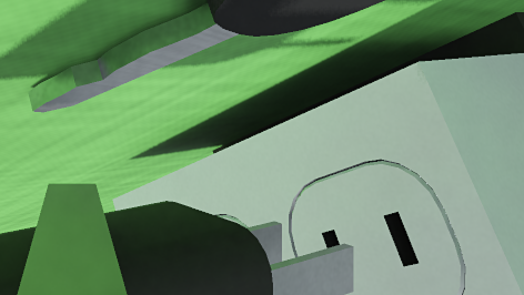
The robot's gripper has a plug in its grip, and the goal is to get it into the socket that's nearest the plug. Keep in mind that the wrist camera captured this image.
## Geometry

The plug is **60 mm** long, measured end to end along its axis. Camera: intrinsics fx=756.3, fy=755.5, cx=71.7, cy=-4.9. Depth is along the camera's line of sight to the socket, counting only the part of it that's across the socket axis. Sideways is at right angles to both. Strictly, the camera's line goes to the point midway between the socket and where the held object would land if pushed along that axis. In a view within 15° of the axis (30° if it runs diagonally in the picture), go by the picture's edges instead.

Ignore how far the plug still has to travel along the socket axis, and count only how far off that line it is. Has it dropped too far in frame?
No

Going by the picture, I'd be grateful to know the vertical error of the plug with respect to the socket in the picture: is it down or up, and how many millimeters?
Up, 1.2 mm

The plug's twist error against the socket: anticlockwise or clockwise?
The twist error is clockwise.
